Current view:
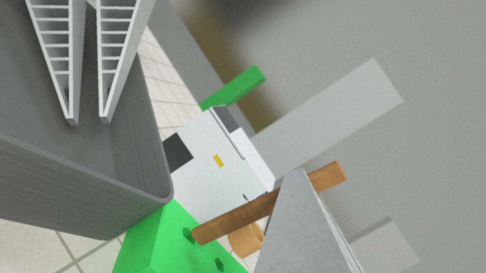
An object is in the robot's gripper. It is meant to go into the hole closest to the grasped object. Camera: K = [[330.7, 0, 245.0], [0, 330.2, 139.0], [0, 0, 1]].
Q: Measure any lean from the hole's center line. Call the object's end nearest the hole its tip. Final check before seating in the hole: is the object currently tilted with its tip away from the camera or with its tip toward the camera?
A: It is tilted with its tip 2° away from the camera.
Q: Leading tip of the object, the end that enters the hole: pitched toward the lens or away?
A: Away
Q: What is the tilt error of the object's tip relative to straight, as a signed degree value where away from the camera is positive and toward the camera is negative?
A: +2°
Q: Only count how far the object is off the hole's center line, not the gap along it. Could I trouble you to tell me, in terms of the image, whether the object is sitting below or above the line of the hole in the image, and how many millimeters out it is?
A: Below, 2 mm
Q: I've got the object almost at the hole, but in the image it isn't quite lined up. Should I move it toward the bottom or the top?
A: top
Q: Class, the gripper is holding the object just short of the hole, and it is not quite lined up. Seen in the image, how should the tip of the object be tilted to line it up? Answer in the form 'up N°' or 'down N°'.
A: down 6°
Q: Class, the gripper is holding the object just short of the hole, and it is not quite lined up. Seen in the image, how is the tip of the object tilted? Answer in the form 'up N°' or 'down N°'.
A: up 6°
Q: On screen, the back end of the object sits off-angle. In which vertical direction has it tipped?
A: Down
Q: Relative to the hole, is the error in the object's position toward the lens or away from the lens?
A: Toward the lens
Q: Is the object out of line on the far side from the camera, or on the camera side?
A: On the camera side, 8 mm.
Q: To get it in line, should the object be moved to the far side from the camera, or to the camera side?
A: To the far side from the camera, 8 mm.
